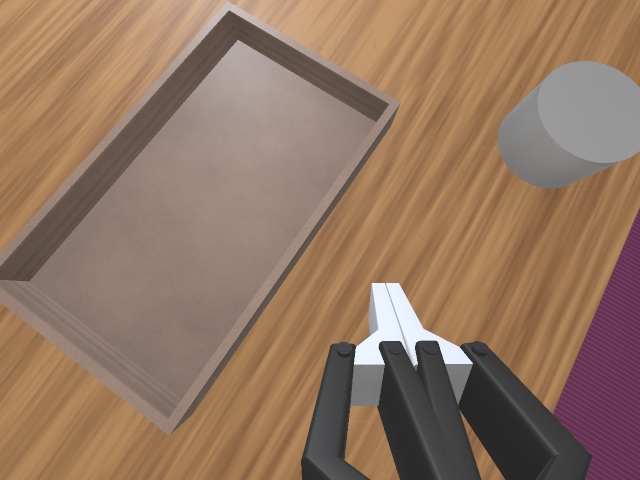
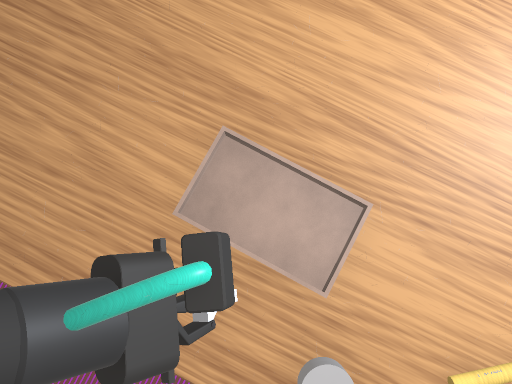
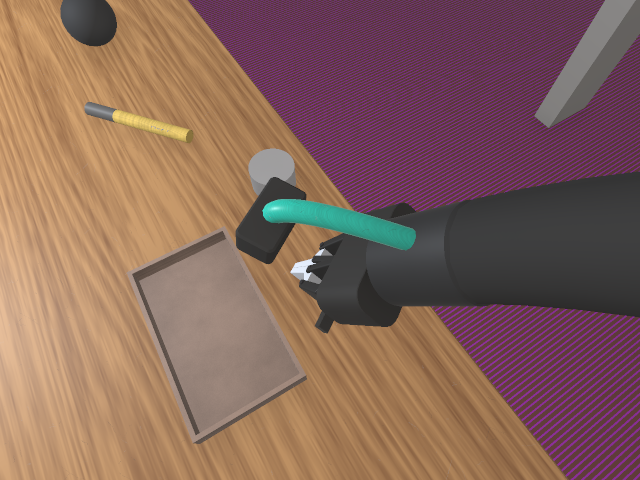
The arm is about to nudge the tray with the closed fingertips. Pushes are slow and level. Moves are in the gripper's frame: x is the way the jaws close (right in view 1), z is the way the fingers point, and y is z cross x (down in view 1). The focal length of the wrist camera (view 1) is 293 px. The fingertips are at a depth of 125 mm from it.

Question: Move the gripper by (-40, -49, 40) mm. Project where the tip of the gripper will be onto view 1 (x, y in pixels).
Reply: (291, 163)

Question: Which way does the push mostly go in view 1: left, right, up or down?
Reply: up

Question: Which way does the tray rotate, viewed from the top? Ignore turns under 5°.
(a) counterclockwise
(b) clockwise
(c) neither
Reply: a
